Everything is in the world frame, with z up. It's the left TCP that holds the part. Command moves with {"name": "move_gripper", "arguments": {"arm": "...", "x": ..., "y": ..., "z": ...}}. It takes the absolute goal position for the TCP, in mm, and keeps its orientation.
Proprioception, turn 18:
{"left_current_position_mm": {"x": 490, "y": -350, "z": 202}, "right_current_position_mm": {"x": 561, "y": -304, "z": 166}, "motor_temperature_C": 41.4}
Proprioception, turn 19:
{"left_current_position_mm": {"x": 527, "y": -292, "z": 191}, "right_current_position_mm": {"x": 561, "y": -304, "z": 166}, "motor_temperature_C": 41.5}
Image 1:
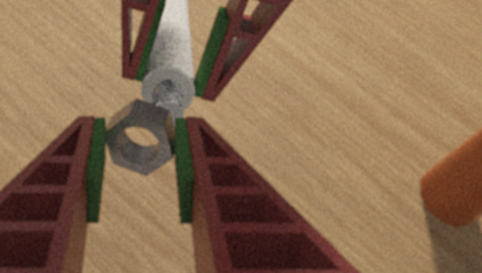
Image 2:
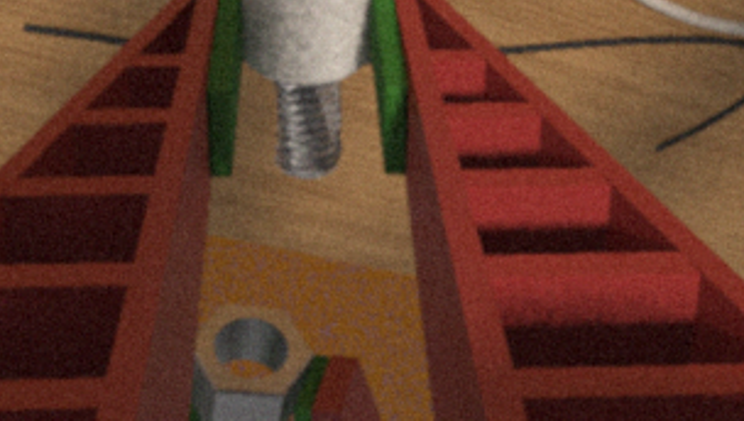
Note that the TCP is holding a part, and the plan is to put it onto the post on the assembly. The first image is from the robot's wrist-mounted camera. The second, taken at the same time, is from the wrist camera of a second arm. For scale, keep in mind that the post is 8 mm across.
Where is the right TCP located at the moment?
{"x": 561, "y": -304, "z": 166}
